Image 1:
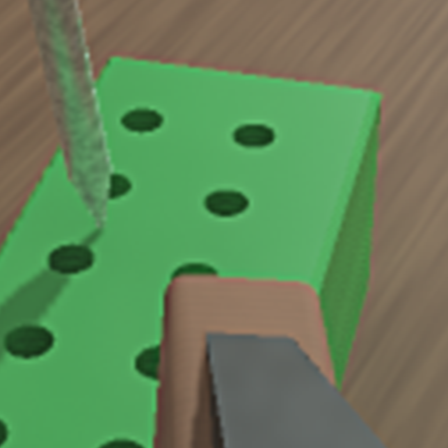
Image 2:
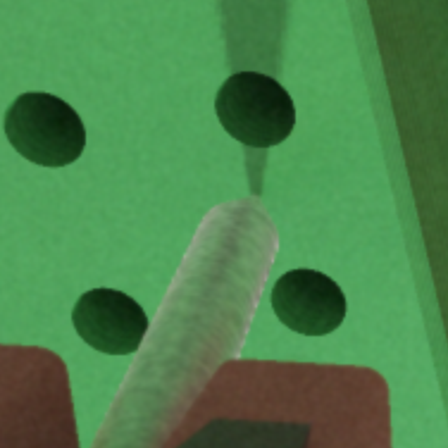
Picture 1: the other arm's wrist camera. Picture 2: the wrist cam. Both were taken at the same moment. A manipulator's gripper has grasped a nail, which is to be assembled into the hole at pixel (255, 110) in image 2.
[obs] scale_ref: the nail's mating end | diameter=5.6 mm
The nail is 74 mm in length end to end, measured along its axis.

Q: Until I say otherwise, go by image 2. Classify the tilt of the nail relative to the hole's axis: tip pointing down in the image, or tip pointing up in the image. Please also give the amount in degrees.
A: 0 deg

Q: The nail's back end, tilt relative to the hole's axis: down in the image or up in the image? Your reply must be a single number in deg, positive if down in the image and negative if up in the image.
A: 0

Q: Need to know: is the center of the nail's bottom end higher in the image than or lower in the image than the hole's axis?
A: lower

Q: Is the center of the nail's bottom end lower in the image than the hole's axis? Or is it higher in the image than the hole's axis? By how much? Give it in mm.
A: 7.1 mm lower

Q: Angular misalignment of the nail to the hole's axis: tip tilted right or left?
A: left
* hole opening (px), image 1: (70, 259)
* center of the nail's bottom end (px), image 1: (101, 227)
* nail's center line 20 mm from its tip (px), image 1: (71, 90)
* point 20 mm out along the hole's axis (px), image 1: (58, 123)
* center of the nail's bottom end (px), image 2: (255, 199)
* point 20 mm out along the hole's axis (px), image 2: (170, 196)
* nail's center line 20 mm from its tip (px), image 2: (213, 297)
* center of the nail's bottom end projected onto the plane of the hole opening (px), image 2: (255, 198)
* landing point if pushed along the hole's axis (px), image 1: (101, 228)

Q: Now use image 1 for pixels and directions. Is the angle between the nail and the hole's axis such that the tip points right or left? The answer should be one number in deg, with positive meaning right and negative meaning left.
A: 7

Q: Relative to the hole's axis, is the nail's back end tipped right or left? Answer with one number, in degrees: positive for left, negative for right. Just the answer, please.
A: 7

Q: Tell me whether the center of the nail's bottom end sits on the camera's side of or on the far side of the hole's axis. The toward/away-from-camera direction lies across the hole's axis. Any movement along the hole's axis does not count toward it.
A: far side

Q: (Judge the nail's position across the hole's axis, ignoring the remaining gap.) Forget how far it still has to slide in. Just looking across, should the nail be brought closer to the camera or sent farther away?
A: closer
